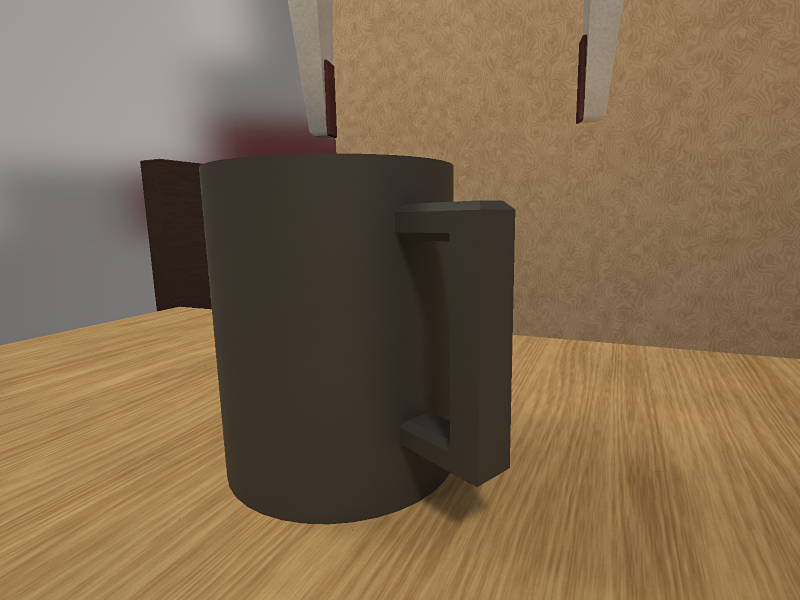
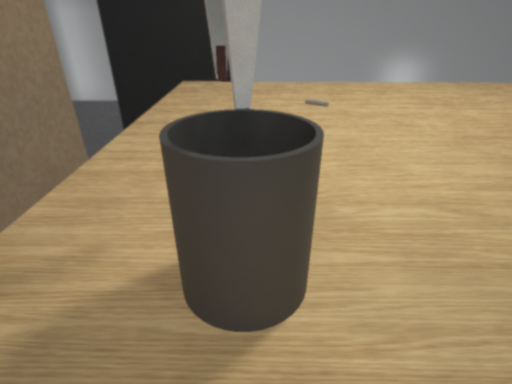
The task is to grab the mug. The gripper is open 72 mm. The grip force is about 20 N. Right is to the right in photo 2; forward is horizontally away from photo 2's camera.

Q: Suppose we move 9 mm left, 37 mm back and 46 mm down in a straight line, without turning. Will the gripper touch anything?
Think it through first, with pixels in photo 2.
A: Path of the gripper's tip: (229, 92) to (211, 193)
Height above the table: 107 mm to 62 mm
After 42 mm, a finger hits the mug at (213, 156).
Answer: Yes
